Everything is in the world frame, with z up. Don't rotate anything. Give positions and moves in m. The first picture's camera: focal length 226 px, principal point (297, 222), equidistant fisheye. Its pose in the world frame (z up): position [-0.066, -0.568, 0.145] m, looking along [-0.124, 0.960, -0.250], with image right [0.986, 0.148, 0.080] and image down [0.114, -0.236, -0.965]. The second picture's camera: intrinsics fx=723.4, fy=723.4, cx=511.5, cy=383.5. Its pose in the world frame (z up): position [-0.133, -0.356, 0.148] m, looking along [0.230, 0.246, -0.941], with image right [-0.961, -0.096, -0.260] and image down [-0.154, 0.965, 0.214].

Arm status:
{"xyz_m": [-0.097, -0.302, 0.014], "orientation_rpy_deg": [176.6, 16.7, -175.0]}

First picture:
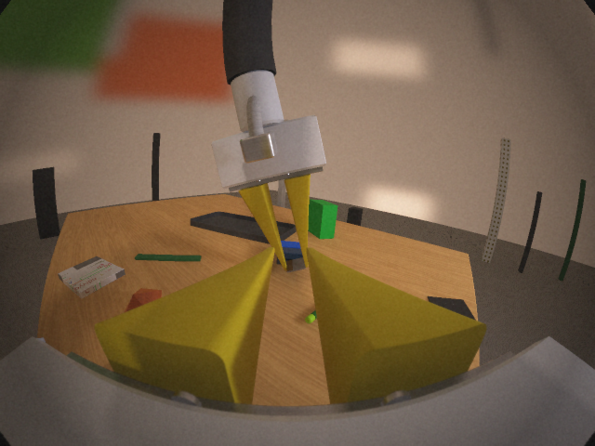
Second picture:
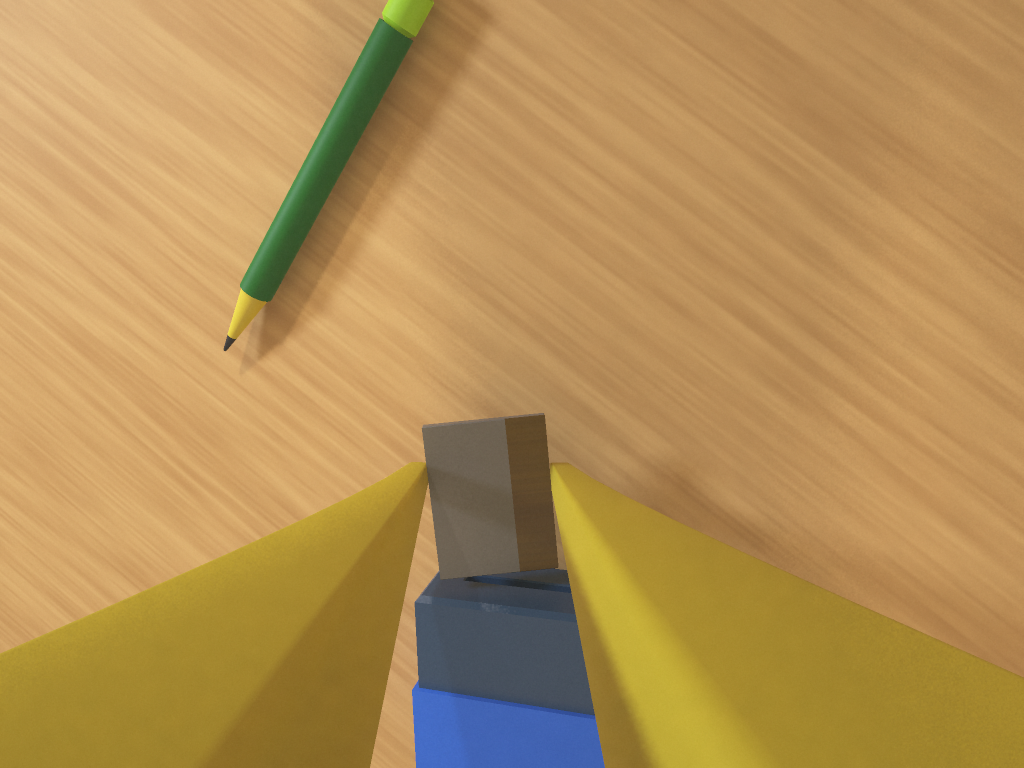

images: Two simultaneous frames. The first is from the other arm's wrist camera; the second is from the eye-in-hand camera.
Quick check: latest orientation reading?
[176.6, 16.7, -175.0]
